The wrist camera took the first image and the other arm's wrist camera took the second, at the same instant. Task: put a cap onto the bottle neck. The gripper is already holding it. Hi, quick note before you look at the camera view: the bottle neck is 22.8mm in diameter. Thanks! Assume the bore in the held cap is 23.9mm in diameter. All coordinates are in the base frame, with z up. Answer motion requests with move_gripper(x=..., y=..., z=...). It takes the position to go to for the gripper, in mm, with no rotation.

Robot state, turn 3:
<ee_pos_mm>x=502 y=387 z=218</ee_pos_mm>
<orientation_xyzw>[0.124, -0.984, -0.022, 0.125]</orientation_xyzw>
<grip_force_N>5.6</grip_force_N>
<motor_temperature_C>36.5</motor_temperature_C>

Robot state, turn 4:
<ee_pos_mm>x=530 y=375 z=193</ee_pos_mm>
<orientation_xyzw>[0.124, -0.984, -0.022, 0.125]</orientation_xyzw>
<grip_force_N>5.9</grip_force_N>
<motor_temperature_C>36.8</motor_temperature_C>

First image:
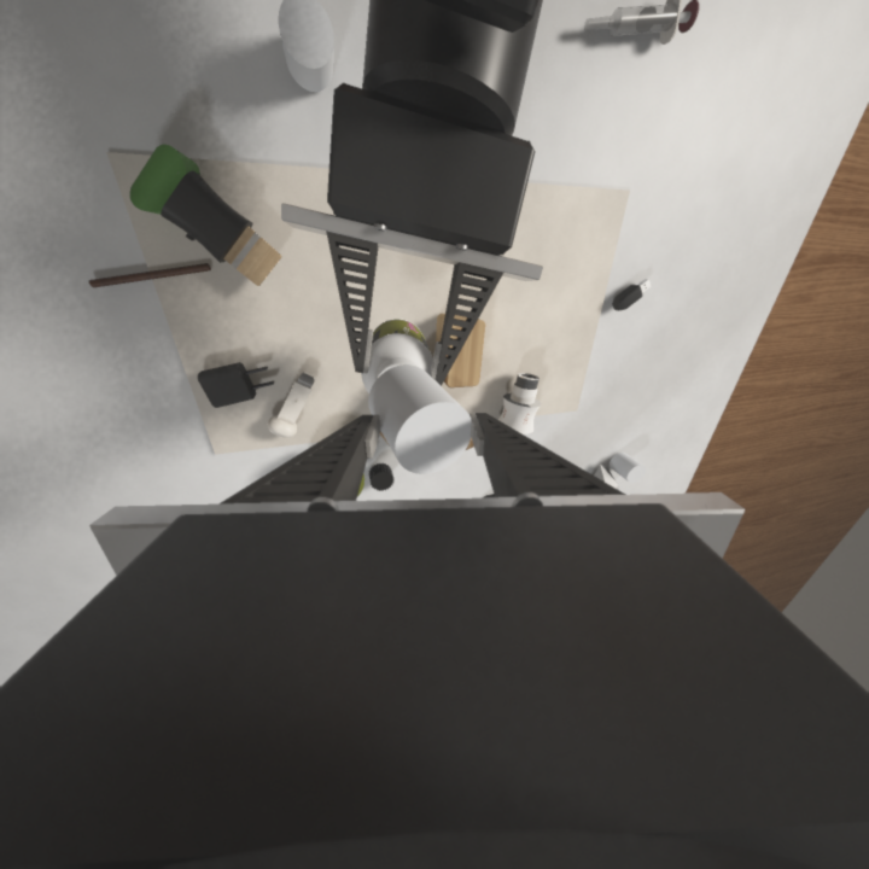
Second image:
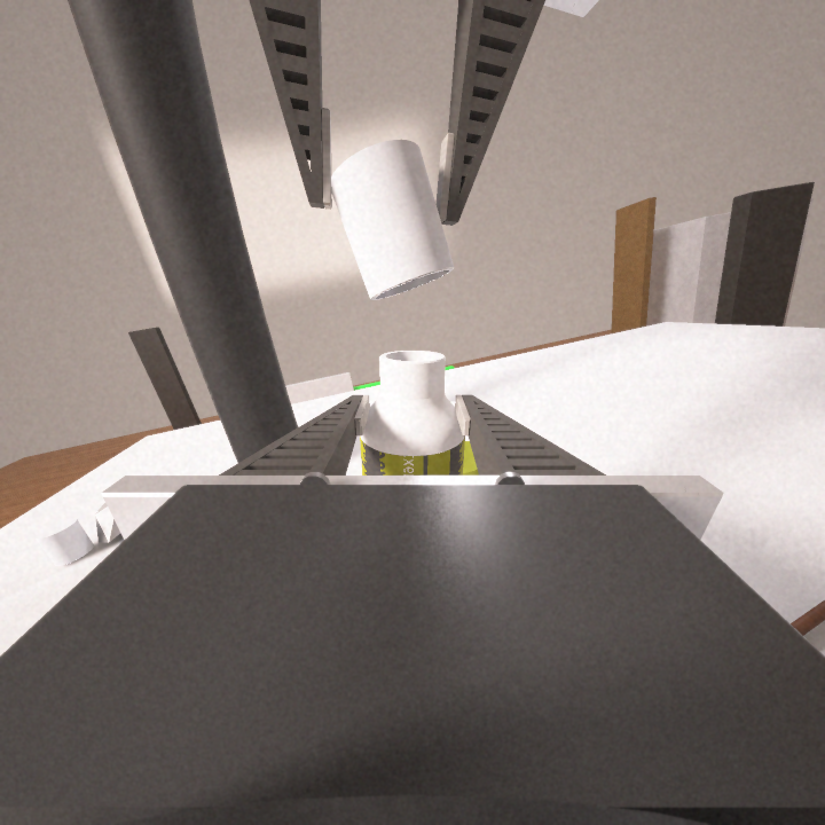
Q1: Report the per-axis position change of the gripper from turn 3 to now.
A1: x=28 y=-12 z=-25

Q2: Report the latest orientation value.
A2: [0.124, -0.984, -0.022, 0.125]
